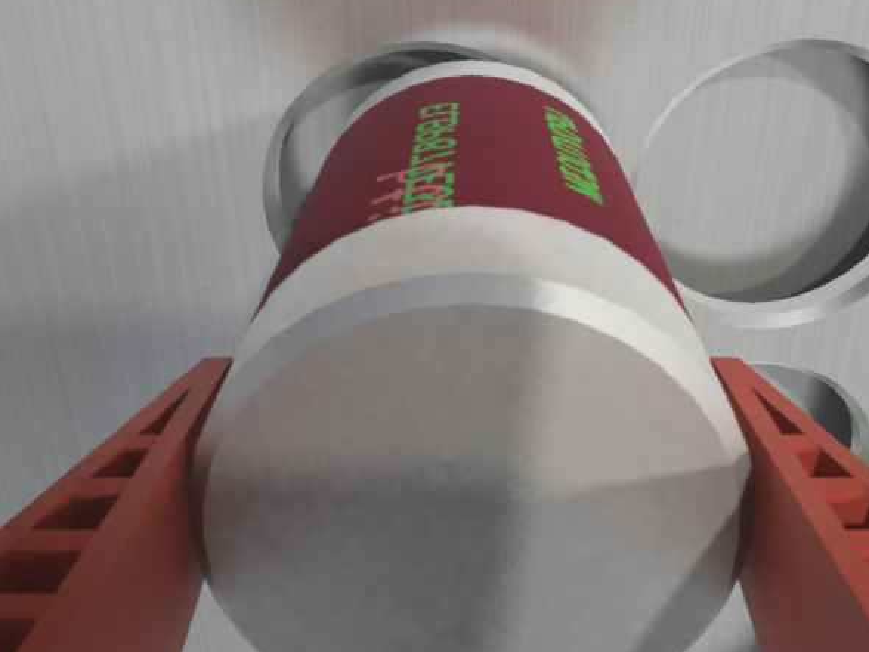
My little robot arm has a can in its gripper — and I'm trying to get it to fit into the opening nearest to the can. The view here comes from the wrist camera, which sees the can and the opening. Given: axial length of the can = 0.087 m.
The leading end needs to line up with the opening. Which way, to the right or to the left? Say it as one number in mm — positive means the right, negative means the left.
-8
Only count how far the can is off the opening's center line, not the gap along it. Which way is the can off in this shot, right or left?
It's off to the right.
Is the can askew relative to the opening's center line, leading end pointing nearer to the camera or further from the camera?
further
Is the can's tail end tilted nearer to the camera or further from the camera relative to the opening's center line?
nearer
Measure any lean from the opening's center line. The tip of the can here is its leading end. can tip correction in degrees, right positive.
-2
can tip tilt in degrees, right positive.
2
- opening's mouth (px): [424, 199]
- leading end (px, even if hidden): [471, 206]
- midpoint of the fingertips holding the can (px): [471, 406]
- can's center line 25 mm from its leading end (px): [471, 264]
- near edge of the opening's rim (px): [418, 53]
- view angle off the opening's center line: 25°
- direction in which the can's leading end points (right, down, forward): [0.00, -0.37, 0.93]
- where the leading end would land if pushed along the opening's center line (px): [470, 197]
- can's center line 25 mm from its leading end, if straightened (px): [477, 275]
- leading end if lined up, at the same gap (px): [424, 208]
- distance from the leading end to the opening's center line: 8 mm
